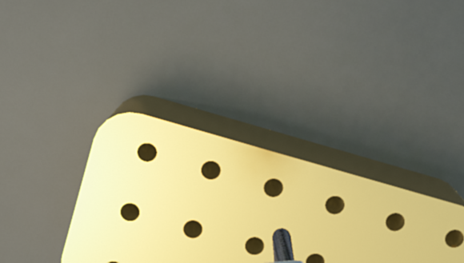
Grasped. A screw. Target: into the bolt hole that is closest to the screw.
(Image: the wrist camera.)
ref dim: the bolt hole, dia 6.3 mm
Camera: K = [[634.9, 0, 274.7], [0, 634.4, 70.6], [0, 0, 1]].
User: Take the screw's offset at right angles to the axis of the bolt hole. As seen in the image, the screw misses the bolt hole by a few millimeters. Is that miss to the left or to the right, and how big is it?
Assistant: To the right, 1 mm

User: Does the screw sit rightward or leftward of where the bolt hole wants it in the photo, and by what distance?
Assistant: Rightward, 1 mm

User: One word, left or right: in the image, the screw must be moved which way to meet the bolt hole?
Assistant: left
